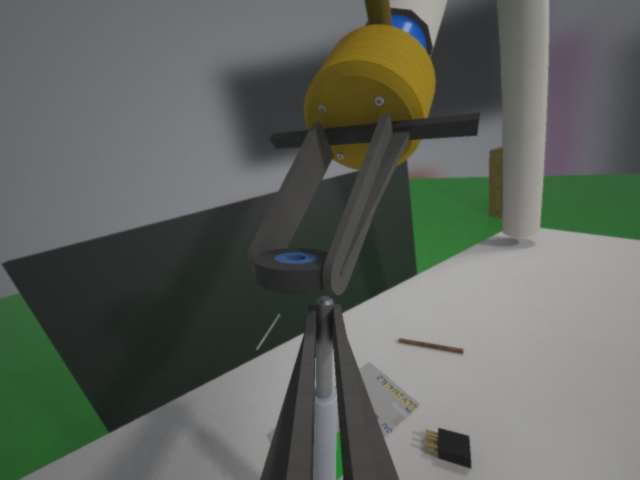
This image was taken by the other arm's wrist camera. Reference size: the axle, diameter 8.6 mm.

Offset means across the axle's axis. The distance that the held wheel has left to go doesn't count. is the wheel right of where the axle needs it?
no
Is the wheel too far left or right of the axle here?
left
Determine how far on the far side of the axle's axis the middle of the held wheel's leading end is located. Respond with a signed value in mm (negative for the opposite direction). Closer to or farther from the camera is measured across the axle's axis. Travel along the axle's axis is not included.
-5.1
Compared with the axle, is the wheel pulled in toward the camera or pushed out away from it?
Pulled in
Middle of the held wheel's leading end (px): (295, 278)
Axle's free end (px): (324, 298)
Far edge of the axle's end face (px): (324, 296)
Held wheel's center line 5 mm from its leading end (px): (295, 267)
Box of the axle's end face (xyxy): [318, 296, 330, 301]
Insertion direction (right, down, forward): [0.00, 0.98, 0.22]
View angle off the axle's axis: 64.7°
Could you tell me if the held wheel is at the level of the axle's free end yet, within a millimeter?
No
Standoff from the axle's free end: 12.8 mm
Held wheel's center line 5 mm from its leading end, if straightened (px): (295, 267)
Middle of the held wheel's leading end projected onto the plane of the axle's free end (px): (296, 303)
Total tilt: 1.6°
